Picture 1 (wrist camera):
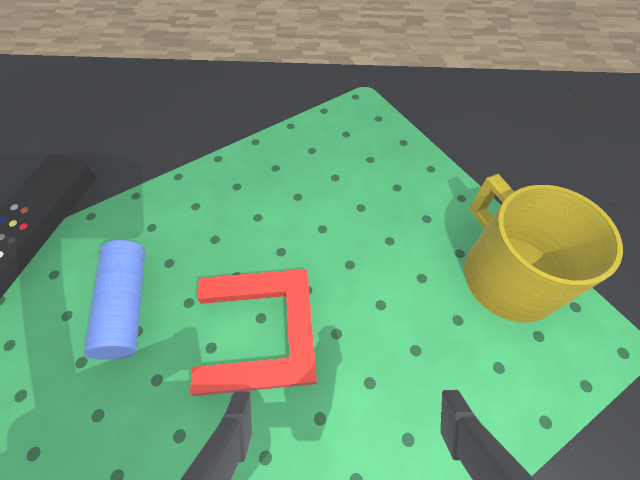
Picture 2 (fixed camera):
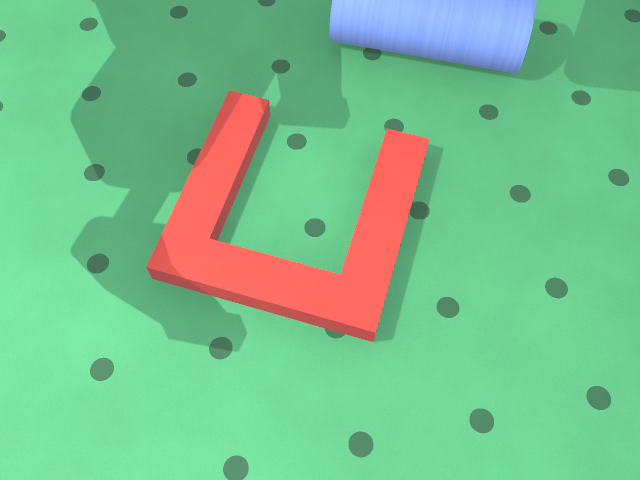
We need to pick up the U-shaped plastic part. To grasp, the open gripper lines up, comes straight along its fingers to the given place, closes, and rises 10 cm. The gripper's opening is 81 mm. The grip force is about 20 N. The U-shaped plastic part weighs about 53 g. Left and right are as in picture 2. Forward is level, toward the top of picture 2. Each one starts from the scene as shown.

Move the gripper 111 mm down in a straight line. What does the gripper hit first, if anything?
Nothing

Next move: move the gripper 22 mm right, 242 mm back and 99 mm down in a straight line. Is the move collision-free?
No

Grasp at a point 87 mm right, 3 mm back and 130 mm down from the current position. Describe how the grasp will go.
It's held firmly, and lifts cleanly.

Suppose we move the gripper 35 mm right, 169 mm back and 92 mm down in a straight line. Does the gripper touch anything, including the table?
Yes.

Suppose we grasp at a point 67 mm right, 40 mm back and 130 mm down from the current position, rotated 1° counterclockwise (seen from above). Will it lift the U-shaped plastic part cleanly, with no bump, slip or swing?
No.

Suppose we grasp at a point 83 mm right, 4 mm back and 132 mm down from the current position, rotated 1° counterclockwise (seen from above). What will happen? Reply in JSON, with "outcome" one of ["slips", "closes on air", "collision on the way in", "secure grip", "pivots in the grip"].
{"outcome": "secure grip"}

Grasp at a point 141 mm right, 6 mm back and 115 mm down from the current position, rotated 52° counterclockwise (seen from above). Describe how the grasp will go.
The fingers miss it, and close on air.

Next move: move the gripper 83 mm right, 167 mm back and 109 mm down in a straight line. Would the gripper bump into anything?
Yes.

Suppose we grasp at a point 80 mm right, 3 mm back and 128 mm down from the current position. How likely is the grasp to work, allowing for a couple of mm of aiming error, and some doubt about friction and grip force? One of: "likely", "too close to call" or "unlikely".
likely
